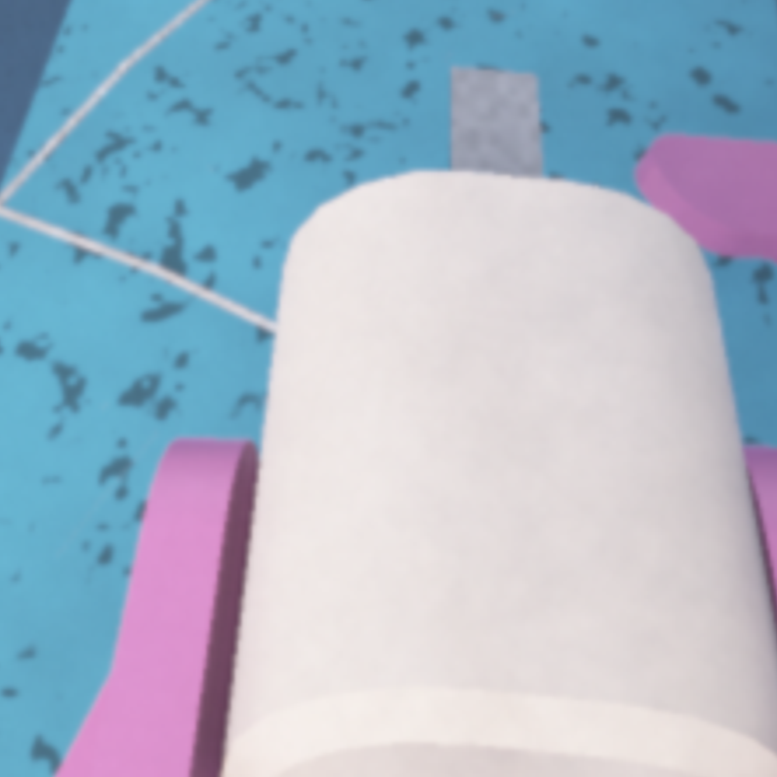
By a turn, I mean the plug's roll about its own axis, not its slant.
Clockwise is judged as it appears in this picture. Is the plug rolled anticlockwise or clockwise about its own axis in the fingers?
Clockwise

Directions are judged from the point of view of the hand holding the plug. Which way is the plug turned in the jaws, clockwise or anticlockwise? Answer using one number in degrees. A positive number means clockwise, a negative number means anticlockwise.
+8

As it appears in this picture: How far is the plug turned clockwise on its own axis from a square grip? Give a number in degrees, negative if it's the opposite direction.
+8
